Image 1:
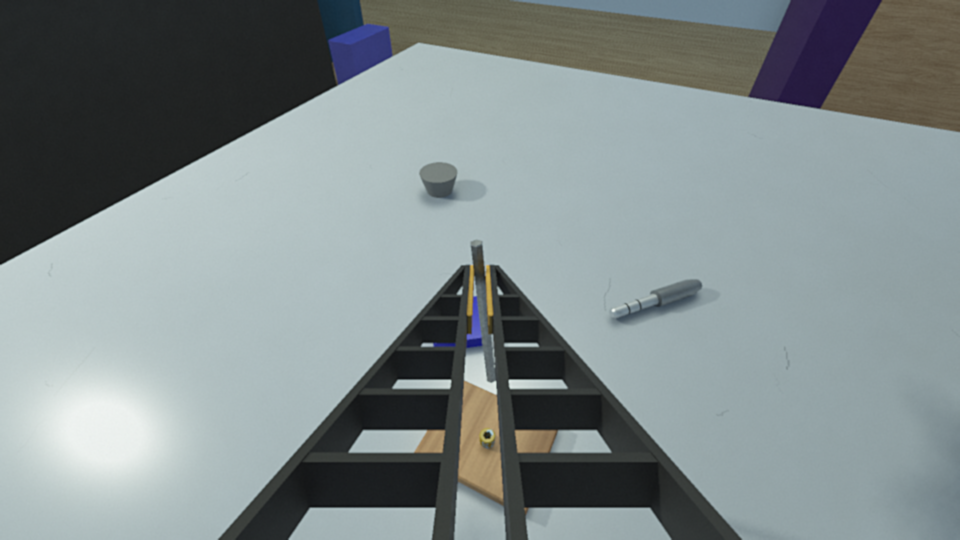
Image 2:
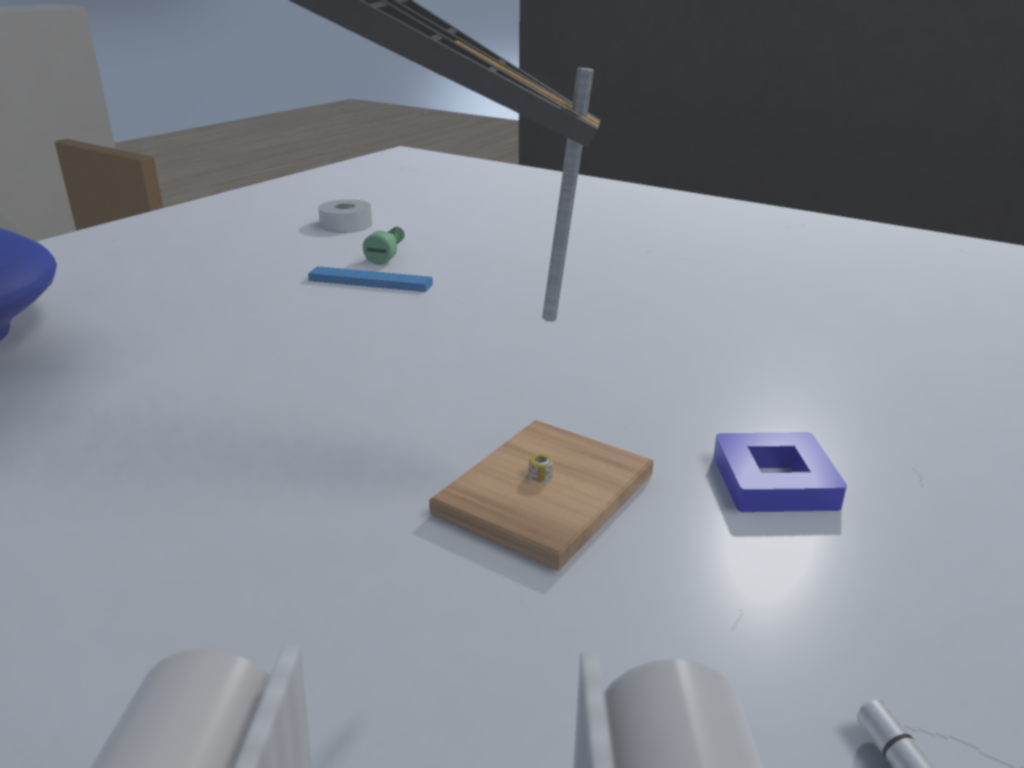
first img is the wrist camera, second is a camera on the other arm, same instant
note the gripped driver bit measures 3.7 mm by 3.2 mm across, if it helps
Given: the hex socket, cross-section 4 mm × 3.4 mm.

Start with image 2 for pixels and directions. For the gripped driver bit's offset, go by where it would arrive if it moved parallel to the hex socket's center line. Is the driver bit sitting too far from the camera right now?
No

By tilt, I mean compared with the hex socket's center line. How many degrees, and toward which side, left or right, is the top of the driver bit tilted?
7 degrees, right

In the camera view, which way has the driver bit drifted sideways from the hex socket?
To the right

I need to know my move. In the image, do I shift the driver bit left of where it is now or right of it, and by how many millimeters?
Left of it, 1 mm

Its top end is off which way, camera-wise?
Away from the camera.

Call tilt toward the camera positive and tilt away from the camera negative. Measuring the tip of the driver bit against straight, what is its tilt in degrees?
+4°
